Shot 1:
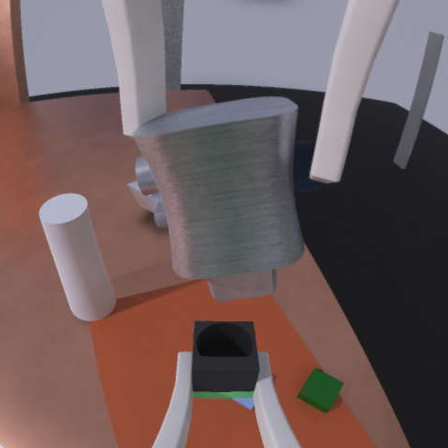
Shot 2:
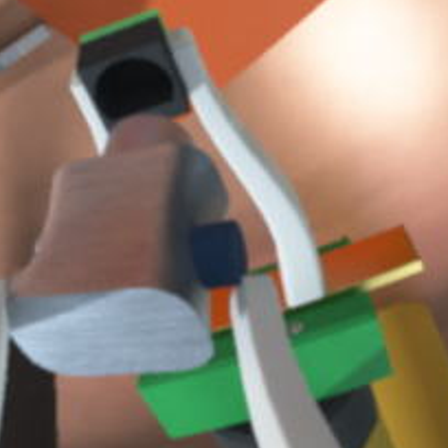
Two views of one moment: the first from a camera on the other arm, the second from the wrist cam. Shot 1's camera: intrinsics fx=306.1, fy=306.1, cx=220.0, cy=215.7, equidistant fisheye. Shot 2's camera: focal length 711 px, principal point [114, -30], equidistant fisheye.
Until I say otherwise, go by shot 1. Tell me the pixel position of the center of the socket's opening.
[224, 343]

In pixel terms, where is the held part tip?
[243, 285]

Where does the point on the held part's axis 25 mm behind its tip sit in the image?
[233, 222]

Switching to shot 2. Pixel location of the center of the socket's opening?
[134, 92]

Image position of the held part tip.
[152, 148]

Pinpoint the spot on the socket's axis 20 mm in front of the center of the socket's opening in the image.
[134, 130]

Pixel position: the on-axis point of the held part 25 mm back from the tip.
[134, 220]

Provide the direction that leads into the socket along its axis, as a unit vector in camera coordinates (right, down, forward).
[0.02, -0.34, 0.94]

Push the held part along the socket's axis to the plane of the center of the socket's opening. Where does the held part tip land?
[149, 86]

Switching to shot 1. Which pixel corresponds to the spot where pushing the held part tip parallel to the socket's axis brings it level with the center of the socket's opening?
[237, 343]

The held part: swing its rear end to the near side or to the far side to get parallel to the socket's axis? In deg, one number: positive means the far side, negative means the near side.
3

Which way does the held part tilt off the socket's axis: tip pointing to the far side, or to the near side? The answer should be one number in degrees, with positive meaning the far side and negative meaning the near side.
3

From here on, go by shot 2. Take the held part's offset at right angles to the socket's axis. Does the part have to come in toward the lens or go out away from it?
out

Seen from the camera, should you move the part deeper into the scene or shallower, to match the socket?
Deeper
